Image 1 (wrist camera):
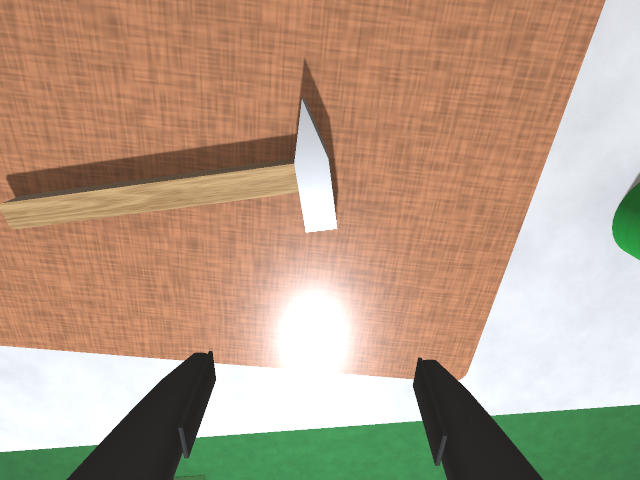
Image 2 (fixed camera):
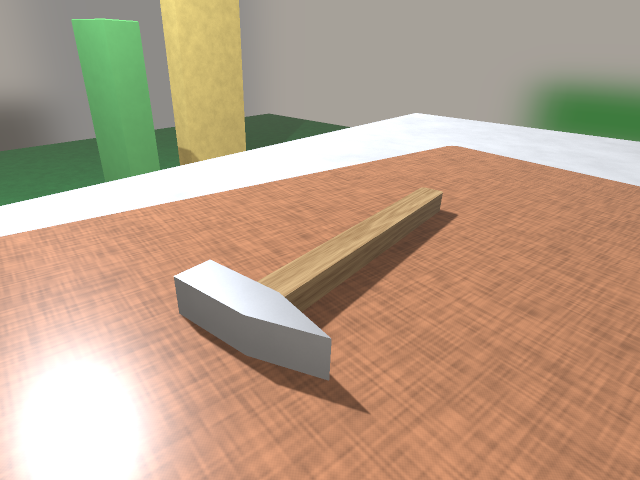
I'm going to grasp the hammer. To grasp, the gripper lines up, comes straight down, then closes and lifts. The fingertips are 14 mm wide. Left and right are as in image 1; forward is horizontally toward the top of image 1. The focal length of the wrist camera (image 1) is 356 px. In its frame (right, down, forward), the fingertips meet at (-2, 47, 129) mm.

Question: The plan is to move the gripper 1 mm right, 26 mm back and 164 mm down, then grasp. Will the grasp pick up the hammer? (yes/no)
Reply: no

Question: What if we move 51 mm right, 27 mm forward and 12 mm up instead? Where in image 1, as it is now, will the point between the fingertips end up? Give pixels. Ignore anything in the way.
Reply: (482, 332)

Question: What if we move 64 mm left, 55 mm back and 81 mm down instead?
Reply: (217, 335)

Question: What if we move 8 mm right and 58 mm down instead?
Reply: (333, 282)

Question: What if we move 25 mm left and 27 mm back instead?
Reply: (251, 418)

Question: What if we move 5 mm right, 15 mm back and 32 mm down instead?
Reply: (326, 340)

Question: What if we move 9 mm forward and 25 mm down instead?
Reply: (316, 307)

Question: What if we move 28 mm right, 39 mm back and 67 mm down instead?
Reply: (365, 331)

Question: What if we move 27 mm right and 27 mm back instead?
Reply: (384, 419)
